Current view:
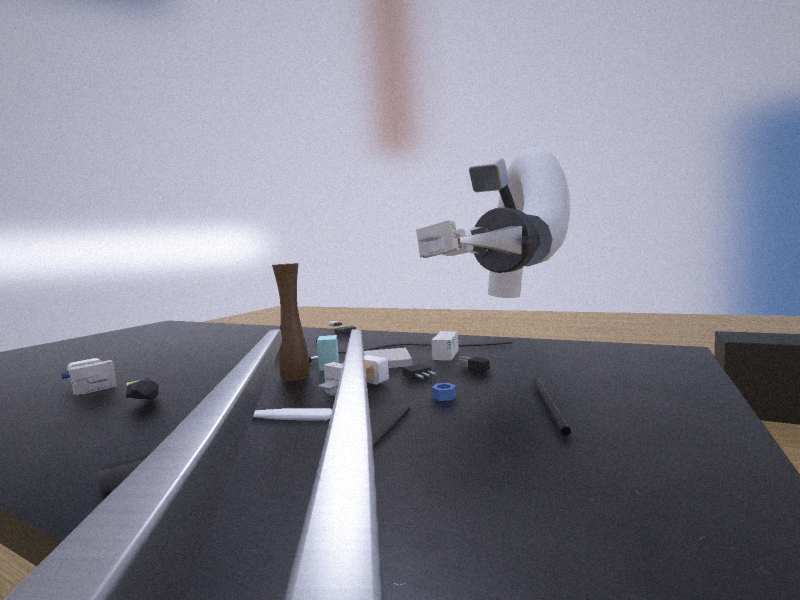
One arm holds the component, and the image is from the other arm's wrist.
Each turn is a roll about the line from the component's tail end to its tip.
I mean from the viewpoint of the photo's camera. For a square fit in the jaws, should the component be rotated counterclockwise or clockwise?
clockwise
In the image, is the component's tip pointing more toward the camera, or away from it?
toward
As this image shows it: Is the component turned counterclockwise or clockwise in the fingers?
counterclockwise
